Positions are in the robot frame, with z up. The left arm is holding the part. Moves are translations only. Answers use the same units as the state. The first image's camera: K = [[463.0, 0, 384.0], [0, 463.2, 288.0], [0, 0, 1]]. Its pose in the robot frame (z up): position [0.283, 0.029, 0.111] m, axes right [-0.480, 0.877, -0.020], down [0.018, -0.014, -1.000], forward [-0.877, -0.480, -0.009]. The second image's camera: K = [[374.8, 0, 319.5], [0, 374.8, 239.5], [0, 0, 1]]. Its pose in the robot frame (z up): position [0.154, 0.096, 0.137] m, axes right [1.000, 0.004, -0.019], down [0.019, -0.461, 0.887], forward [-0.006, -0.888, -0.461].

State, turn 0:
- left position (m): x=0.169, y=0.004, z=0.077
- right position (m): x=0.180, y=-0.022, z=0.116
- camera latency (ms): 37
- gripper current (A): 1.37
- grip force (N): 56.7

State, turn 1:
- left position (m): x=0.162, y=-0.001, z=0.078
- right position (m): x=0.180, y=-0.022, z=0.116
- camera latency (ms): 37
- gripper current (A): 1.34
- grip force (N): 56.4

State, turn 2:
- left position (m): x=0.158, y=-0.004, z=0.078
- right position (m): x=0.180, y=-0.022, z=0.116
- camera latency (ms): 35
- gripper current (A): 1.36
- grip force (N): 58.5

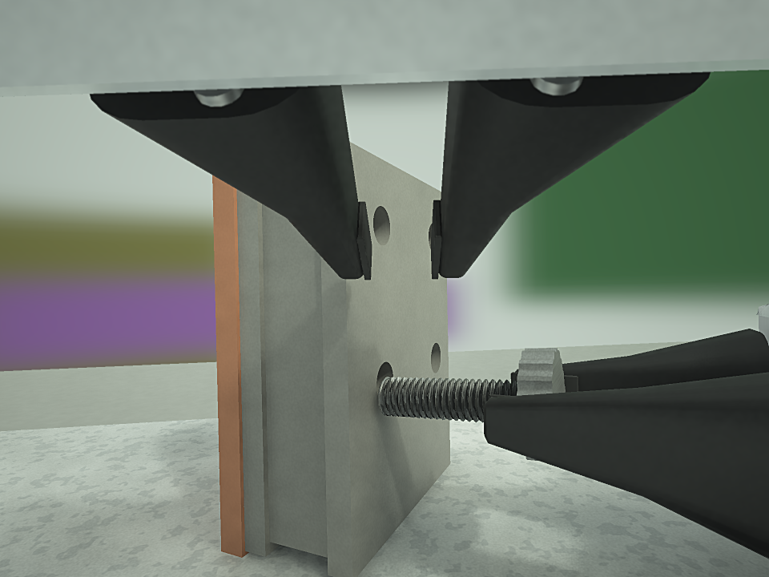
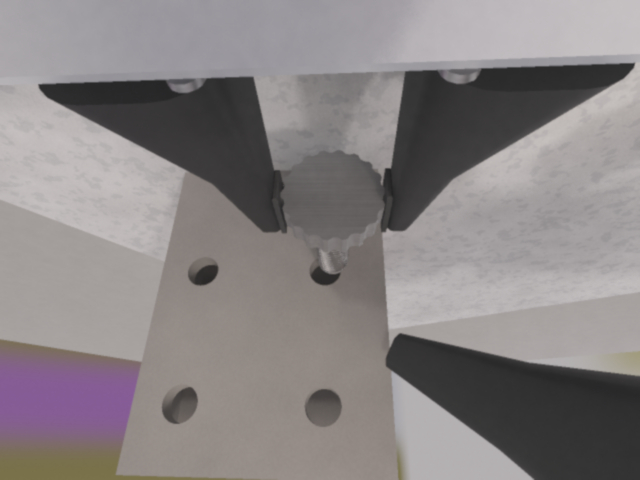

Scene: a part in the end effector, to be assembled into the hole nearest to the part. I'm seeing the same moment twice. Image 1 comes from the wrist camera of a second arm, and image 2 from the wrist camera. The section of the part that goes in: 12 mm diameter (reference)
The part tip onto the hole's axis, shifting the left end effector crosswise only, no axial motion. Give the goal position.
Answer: x=0.155, y=-0.004, z=0.082

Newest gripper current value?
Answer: 1.36 A

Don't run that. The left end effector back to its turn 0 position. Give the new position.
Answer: x=0.169, y=0.004, z=0.077
